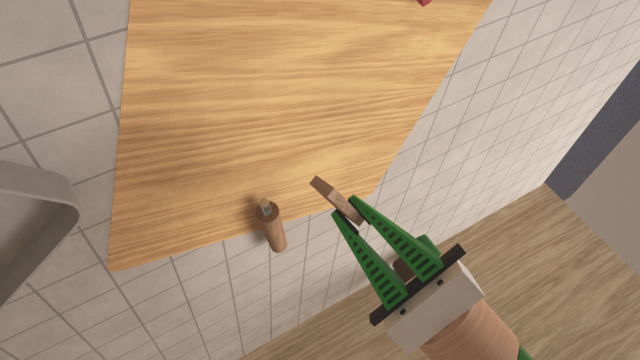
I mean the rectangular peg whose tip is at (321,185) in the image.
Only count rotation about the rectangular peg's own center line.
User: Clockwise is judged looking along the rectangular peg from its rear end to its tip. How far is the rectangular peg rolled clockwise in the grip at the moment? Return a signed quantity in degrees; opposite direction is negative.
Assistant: 16
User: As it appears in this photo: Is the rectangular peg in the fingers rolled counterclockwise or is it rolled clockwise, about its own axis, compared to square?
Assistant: counterclockwise
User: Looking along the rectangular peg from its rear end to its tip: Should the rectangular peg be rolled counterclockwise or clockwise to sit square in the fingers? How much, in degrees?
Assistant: counterclockwise, 16°
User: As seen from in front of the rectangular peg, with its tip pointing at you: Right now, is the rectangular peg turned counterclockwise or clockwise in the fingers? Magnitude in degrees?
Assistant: counterclockwise, 16°
